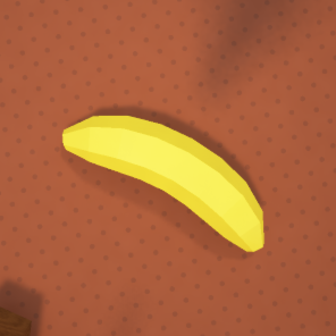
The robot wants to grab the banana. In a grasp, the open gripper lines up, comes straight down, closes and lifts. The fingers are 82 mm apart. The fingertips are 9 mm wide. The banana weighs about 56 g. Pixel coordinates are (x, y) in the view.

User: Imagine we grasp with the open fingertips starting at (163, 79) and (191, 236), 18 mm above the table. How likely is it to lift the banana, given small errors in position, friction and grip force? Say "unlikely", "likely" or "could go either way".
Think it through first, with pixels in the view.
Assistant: Way in: clear.
The fingers overlap it by 9 mm from their tips.
They meet a corner or a slope.
That's too steep for friction to hold.
Answer: unlikely
